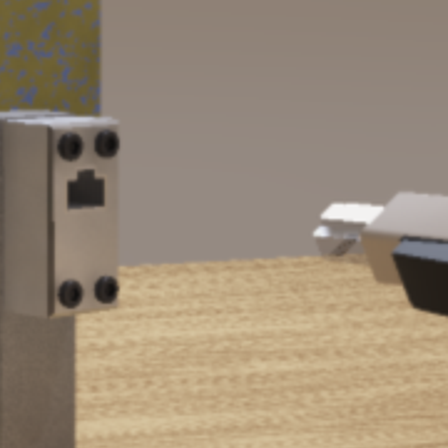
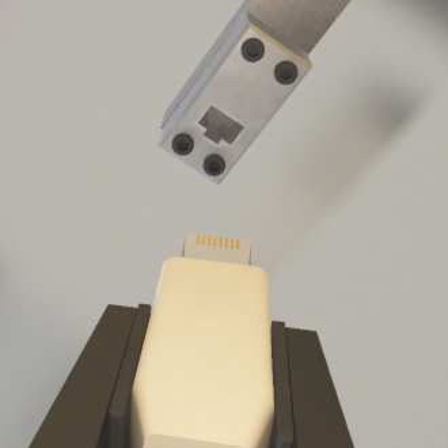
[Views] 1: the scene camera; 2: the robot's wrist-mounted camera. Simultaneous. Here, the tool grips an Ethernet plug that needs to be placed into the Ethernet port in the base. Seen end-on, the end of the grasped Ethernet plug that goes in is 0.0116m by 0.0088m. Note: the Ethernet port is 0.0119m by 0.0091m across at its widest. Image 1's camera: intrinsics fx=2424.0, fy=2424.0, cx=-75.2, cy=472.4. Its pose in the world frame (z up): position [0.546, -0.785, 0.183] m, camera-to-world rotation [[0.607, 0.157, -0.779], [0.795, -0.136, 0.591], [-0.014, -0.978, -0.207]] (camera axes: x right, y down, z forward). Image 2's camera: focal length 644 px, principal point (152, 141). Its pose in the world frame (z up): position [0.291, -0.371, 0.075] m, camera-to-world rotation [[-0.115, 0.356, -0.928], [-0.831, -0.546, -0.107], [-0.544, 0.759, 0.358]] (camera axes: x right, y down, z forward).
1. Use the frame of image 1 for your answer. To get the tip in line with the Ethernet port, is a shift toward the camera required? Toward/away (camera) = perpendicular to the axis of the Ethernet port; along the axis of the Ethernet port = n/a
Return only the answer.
yes

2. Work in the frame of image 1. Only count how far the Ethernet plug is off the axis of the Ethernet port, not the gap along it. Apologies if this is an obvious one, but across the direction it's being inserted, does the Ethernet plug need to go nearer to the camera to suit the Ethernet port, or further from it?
nearer

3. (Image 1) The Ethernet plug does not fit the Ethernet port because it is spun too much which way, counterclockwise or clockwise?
counterclockwise

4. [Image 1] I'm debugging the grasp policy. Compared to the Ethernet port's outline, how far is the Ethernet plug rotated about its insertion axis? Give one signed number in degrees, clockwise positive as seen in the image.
-30°

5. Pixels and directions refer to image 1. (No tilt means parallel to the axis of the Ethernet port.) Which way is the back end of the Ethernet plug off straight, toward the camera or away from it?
Away from the camera, by 2°.

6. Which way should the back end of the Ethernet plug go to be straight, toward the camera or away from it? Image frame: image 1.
Toward the camera, by 2°.

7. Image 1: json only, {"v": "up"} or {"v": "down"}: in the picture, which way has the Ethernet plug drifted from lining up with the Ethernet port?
{"v": "down"}

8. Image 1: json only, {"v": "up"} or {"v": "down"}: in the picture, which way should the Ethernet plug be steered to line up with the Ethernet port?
{"v": "up"}
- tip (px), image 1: (333, 231)
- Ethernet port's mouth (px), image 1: (85, 193)
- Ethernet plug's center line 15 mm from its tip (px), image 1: (388, 237)
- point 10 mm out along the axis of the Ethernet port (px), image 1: (113, 196)
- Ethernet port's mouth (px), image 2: (221, 125)
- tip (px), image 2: (216, 251)
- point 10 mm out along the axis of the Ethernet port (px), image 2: (220, 136)
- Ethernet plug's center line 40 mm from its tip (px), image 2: (201, 412)
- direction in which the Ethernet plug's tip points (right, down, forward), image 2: [0.14, -0.33, 0.93]
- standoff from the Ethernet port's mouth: 0.0782 m
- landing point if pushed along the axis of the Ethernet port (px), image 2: (222, 114)
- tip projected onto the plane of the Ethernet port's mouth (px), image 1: (91, 205)

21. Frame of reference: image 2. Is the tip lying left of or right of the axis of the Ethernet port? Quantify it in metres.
right, 0.0003 m
